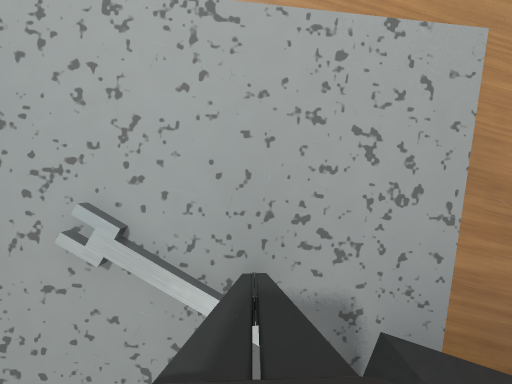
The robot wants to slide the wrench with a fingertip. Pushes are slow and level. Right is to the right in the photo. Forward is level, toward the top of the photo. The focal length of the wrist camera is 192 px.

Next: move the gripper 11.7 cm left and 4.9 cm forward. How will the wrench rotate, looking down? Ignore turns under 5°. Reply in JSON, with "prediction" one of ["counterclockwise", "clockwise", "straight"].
{"prediction": "counterclockwise"}

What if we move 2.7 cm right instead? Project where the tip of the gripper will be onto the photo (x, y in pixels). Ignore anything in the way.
(295, 284)
